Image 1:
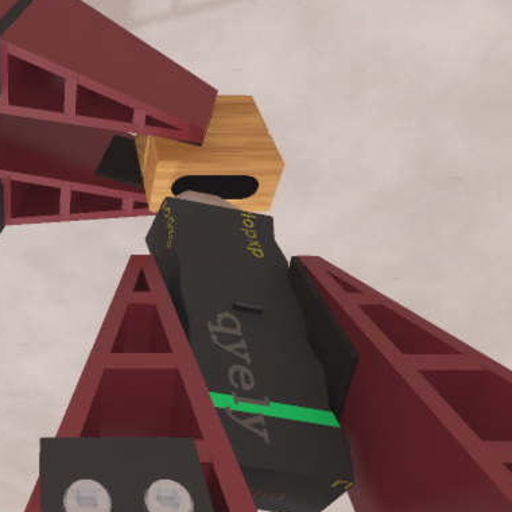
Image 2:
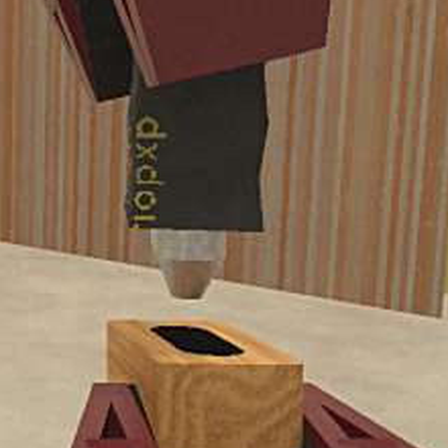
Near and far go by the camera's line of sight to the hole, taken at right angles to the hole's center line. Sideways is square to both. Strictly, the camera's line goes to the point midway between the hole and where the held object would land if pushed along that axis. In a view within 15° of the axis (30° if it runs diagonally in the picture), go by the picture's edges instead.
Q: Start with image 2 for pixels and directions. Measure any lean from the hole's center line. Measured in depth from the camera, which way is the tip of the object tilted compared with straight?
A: Away from the camera

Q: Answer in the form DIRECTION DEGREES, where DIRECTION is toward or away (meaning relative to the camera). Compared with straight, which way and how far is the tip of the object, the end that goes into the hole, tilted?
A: away 3.1

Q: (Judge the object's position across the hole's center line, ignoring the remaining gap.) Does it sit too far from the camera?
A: No.

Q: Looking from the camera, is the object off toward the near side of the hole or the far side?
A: Near side

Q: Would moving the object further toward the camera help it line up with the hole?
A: No

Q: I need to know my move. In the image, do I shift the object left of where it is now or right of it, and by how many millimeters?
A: Right of it, 1.3 mm

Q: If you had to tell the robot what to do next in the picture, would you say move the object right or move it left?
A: I'd say move it right.
